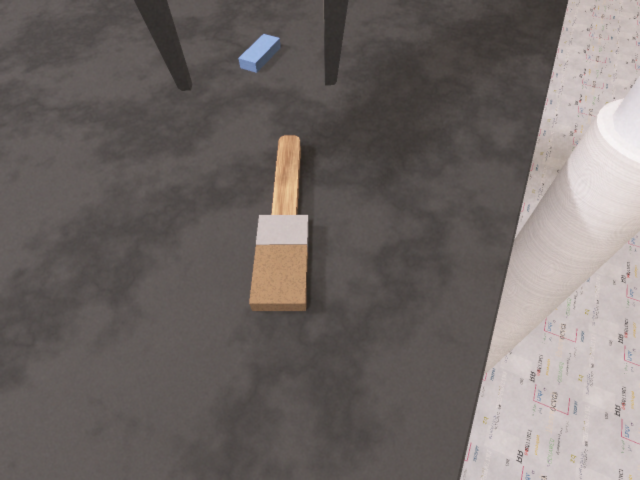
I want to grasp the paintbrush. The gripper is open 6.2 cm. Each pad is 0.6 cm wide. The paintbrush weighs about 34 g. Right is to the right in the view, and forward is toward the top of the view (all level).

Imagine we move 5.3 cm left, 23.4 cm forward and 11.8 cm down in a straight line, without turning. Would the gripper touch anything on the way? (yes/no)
no
